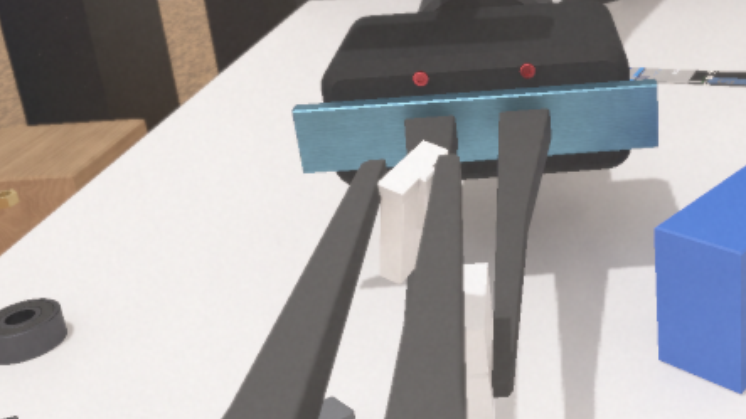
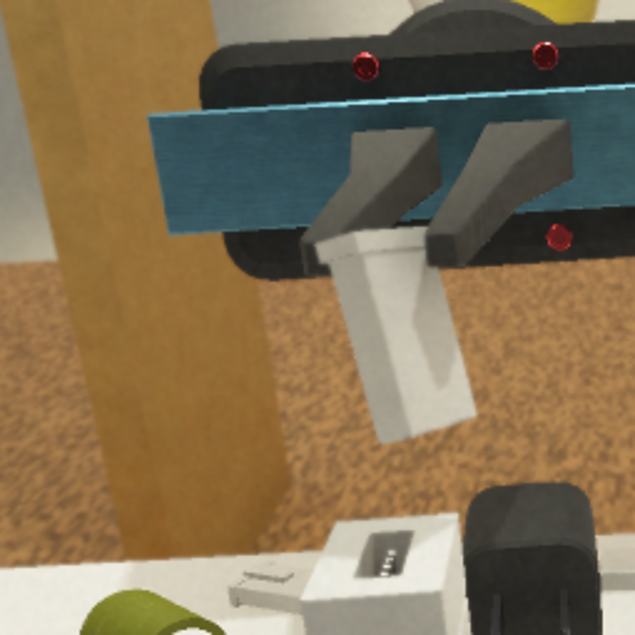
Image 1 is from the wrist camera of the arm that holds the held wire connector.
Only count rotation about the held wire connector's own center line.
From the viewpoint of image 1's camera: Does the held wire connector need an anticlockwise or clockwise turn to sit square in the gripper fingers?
anticlockwise
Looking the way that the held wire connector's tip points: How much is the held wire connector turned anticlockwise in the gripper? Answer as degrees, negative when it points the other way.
-27.5
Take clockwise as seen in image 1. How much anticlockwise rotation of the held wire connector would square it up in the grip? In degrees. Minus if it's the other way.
27.5
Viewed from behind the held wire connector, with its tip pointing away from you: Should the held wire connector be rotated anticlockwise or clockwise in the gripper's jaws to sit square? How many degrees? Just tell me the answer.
anticlockwise, 27.5 degrees
